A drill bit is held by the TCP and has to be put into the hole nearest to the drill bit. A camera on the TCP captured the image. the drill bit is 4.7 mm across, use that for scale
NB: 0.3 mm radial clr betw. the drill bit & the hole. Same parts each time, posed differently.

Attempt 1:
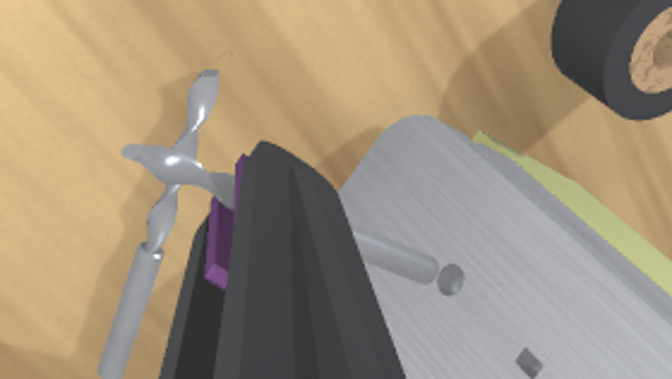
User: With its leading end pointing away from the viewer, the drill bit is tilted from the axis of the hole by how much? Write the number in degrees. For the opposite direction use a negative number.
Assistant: 0
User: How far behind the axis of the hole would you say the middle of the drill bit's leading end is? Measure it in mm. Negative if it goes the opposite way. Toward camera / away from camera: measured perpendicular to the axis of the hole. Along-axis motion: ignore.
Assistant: 0.0
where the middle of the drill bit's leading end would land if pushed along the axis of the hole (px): (450, 279)

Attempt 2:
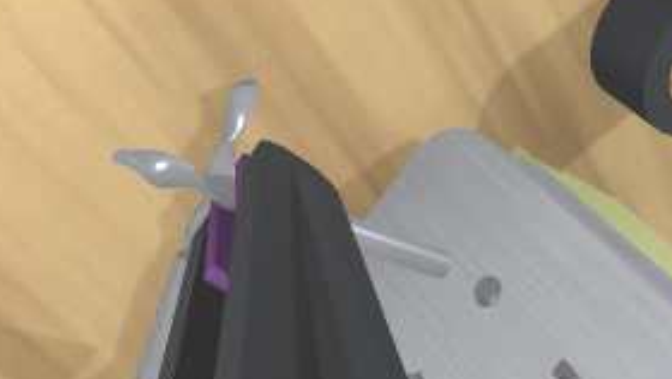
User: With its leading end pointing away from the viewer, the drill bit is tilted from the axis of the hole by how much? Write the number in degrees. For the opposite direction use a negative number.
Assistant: -1
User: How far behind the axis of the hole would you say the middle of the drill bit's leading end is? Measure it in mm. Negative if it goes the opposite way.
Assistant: 1.0
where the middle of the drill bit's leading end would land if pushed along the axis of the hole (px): (485, 283)

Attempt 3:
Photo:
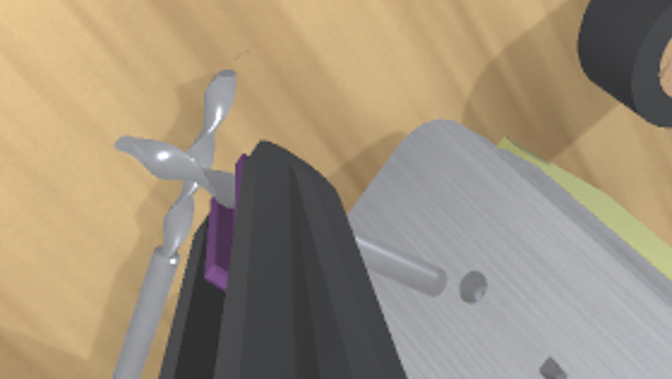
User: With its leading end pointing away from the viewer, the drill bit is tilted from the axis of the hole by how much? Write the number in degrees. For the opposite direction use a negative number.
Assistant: -3
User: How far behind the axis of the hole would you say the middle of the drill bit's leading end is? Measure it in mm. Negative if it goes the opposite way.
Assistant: 2.3
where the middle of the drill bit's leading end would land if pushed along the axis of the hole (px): (458, 291)

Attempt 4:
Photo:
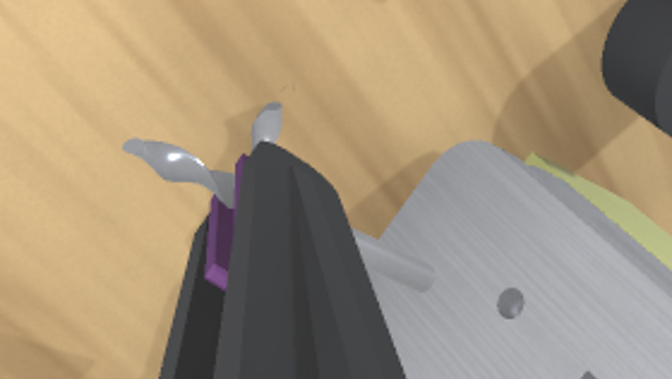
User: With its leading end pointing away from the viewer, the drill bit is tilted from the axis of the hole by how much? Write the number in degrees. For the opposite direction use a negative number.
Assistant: 1
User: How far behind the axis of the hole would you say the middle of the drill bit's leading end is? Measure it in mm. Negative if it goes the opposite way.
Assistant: 2.9
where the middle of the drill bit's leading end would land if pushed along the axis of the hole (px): (495, 304)

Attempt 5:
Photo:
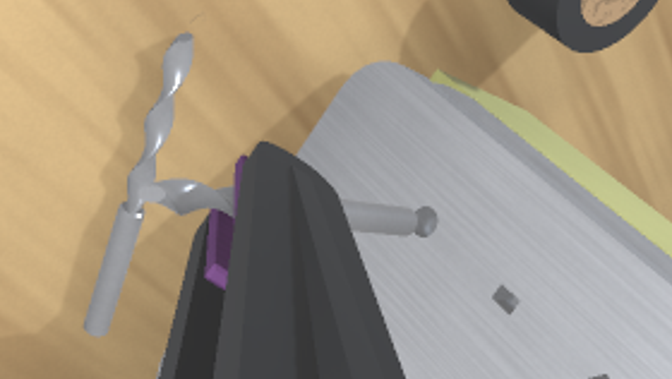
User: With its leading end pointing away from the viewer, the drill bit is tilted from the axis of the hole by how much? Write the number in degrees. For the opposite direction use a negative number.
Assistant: 6
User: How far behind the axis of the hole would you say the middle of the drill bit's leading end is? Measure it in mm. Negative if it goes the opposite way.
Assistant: -1.5
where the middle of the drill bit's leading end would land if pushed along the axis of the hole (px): (430, 228)

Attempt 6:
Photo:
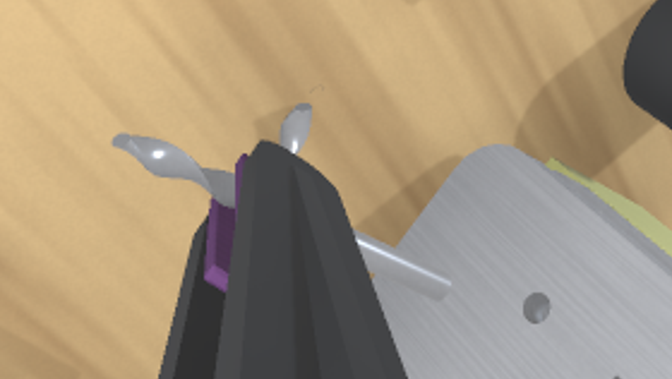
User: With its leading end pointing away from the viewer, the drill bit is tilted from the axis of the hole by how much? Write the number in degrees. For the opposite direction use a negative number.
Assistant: -7
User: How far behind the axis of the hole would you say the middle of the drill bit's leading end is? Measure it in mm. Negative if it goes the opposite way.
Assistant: 1.8
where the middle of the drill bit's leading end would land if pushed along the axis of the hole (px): (522, 318)
